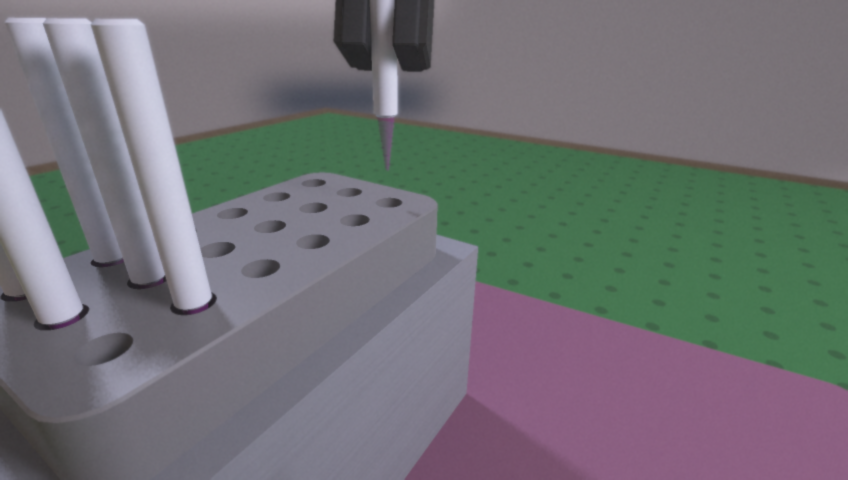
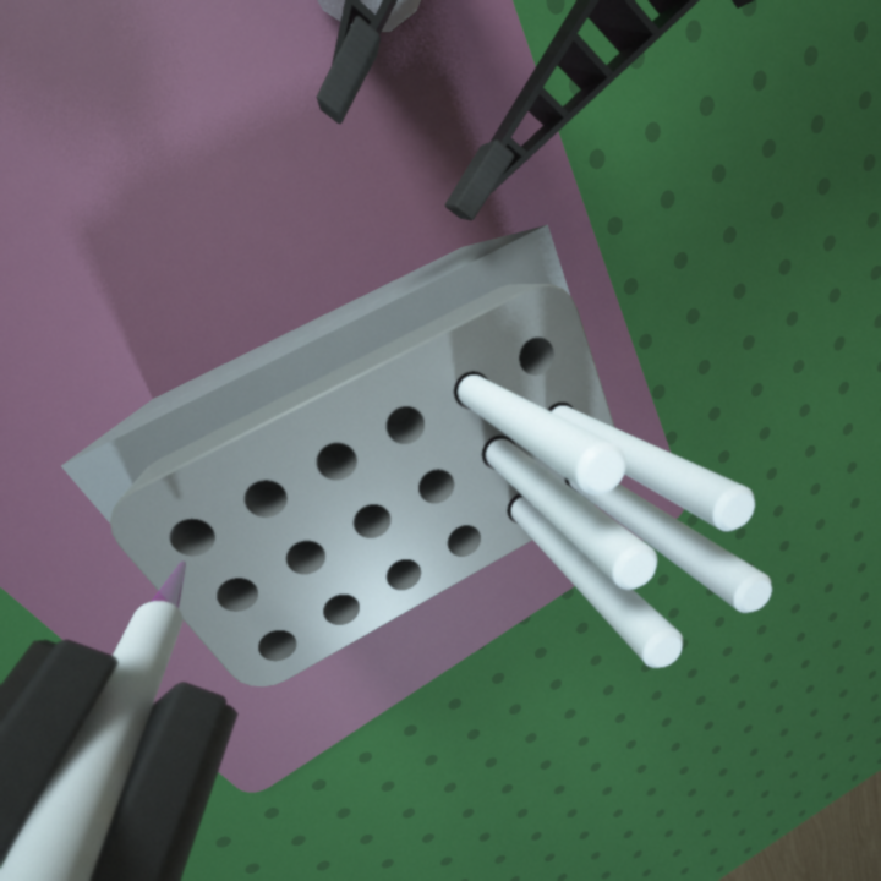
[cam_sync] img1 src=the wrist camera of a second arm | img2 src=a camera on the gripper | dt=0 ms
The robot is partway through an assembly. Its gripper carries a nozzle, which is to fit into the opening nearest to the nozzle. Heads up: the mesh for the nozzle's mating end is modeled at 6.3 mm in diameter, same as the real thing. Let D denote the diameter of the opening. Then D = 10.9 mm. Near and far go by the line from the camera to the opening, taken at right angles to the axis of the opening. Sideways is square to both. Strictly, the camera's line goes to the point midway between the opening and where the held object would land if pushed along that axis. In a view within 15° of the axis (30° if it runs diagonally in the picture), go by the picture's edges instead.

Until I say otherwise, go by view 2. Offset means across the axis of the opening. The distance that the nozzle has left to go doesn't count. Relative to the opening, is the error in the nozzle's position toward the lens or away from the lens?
Toward the lens
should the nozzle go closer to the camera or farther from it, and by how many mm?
farther from the camera, 1 mm
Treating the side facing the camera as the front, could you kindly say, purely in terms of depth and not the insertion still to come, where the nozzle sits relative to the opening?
In front of it
